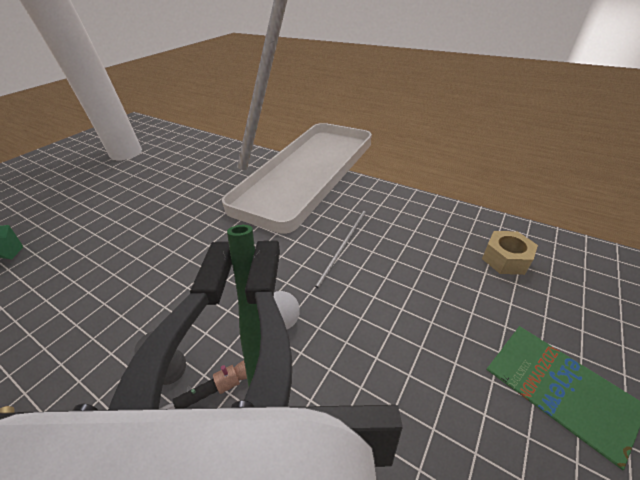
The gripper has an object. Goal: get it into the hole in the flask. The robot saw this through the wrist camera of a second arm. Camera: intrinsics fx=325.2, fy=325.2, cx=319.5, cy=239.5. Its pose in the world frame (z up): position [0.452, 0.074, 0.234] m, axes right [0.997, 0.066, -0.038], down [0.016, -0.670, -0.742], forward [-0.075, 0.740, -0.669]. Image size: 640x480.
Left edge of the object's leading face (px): (237, 166)
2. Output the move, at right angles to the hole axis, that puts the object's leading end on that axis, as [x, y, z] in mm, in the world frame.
[-2.8, -5.3, 1.4]
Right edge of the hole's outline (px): (248, 228)
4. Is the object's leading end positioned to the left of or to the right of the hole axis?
Right
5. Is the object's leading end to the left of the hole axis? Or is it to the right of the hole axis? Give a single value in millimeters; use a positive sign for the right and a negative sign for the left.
4
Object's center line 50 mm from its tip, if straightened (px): (223, 21)
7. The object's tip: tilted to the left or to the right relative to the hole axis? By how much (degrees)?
Left, 18 degrees
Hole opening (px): (239, 229)
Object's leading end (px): (242, 167)
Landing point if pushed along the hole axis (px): (249, 224)
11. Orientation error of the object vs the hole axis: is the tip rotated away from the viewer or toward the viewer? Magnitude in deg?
Away, 9 degrees
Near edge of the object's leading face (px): (242, 169)
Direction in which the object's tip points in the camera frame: [-0.33, 0.81, 0.49]
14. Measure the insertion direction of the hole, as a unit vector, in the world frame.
[0.00, -0.26, -0.97]
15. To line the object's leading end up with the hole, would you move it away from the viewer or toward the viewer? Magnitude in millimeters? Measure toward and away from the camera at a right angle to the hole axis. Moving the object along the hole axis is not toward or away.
Toward, 4 mm
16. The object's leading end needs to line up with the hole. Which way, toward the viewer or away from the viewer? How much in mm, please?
Toward, 4 mm
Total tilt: 21 degrees
